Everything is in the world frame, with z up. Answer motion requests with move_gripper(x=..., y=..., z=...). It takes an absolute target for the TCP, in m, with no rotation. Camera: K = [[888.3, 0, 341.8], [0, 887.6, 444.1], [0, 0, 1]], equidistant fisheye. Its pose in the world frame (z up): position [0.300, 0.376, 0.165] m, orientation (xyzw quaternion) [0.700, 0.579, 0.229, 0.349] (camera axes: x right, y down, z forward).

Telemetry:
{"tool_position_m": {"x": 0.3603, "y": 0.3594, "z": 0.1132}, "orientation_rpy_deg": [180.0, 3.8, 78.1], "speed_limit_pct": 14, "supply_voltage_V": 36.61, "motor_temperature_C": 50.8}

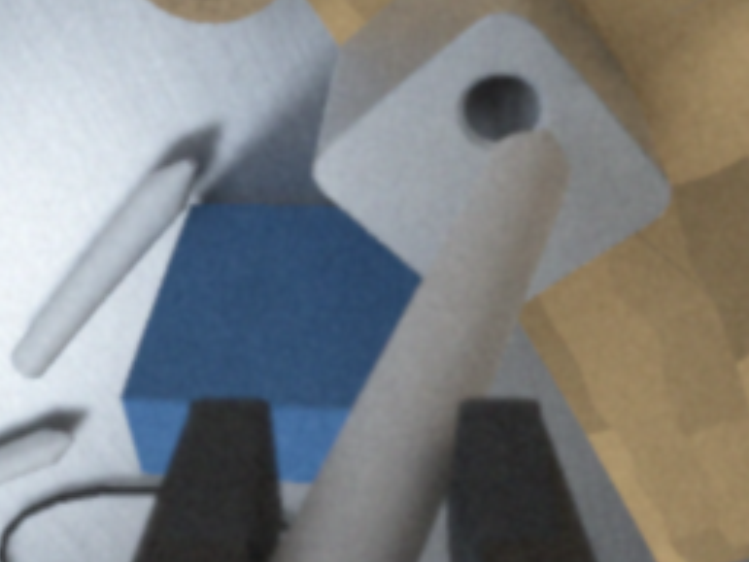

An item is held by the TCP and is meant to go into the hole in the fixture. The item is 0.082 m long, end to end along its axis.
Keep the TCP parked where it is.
move_gripper(x=0.3603, y=0.3594, z=0.1132)

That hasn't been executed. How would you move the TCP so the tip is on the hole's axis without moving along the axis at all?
move_gripper(x=0.3596, y=0.3538, z=0.1132)
